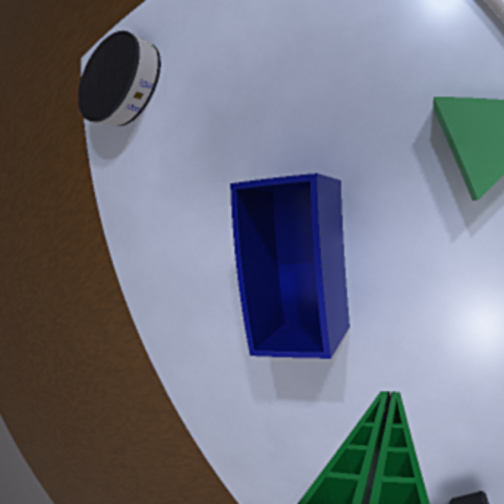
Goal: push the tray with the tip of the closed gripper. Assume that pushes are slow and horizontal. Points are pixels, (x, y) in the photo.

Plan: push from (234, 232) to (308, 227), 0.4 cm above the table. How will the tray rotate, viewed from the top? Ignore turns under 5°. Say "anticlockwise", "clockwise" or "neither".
clockwise
